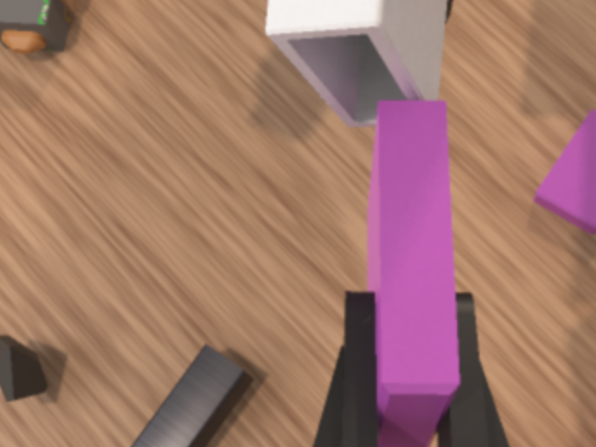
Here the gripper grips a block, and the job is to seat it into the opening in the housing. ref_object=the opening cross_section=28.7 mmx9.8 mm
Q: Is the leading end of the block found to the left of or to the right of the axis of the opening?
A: Right
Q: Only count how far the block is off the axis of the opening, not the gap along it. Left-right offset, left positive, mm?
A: -7 mm
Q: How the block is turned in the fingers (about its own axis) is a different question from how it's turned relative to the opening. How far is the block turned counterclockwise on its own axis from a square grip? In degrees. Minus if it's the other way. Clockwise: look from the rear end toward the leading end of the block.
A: 0.0
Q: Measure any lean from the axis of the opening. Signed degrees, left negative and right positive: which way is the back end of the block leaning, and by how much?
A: +4.9°
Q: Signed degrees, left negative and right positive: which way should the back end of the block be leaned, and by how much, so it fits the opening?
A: -4.9°
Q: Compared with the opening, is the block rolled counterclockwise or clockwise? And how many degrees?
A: Clockwise, 17.8°
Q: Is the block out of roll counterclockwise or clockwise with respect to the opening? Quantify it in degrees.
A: Clockwise, 17.8°
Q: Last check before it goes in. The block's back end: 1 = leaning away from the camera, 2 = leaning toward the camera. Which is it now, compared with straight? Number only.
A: 2
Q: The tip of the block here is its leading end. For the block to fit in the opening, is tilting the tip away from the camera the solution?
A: No
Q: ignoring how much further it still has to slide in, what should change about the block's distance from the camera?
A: make it closer
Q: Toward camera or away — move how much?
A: 15 mm toward the camera.
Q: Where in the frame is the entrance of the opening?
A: (360, 84)
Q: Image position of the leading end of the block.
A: (402, 158)
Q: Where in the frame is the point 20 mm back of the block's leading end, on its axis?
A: (404, 278)
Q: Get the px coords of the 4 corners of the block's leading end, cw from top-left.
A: (384, 99), (437, 99), (416, 206), (373, 206)
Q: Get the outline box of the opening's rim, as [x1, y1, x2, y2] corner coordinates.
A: [285, 33, 420, 123]
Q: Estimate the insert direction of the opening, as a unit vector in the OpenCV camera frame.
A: [0.09, -1.00, 0.00]
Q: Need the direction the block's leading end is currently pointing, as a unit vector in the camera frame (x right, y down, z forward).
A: [0.03, -0.94, 0.34]
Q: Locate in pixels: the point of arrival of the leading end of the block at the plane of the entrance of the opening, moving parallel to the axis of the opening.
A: (404, 126)
